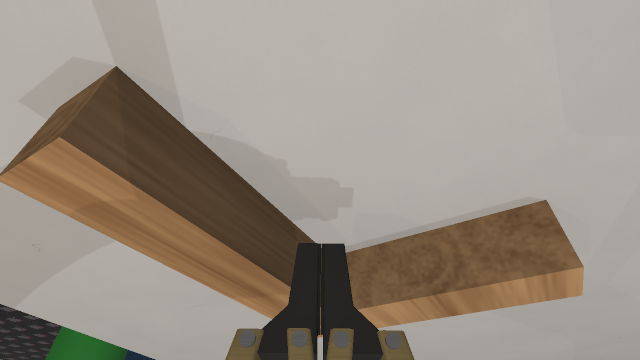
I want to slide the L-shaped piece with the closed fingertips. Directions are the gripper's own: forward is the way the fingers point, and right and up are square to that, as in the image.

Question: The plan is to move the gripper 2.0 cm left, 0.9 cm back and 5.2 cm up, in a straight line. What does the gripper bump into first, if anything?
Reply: Nothing

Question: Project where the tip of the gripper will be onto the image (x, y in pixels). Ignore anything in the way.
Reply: [242, 189]

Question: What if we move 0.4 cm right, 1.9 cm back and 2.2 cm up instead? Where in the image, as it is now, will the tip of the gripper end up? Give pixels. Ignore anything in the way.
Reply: [334, 279]

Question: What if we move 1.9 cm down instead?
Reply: [320, 278]

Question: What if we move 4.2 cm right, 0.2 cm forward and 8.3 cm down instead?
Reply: [393, 324]
